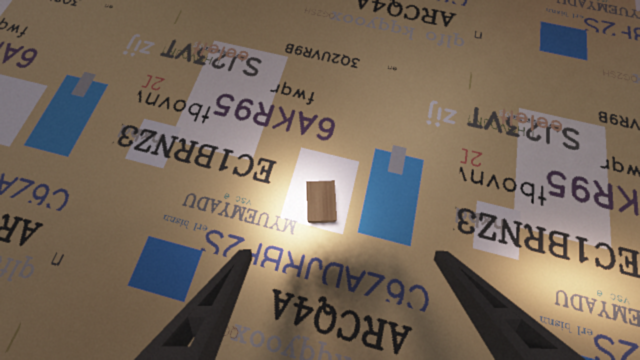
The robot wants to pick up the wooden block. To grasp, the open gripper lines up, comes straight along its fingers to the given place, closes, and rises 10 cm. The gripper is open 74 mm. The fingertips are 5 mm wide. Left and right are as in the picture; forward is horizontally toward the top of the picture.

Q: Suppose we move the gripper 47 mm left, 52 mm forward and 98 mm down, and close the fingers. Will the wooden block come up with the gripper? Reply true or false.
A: false
